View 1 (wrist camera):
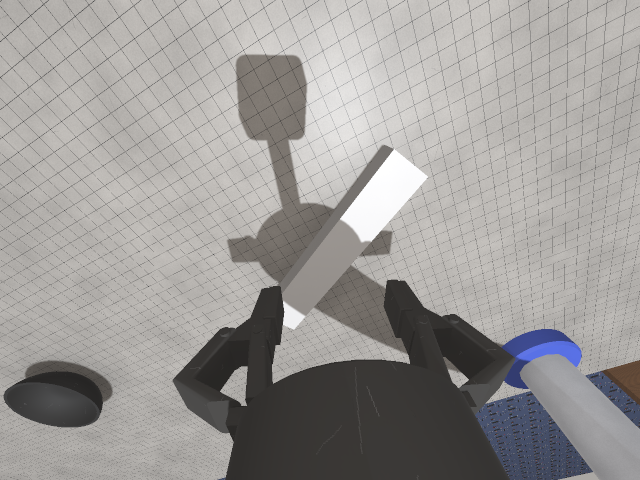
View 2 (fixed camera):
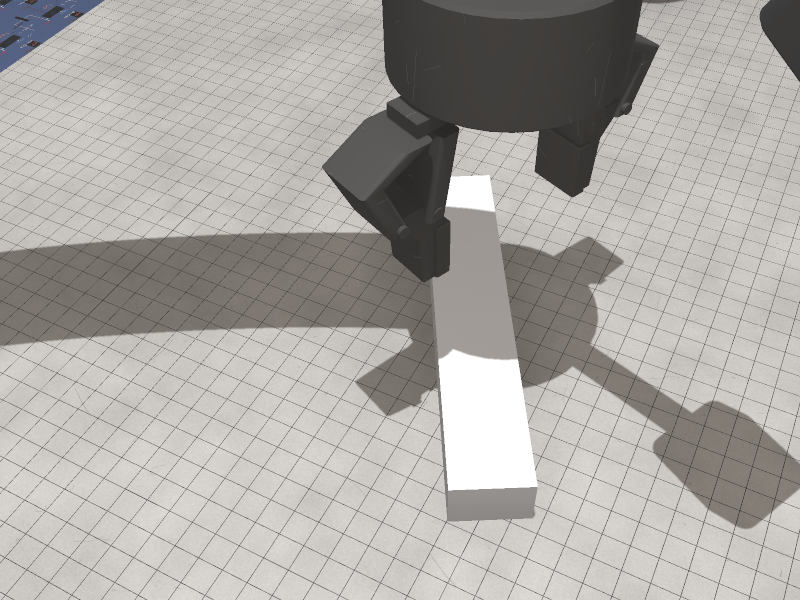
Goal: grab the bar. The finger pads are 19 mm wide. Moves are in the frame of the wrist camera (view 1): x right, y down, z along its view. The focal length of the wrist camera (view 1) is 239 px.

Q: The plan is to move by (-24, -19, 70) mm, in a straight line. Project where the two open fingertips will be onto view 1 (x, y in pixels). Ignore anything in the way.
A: (268, 258) and (337, 255)

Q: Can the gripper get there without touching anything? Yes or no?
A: No
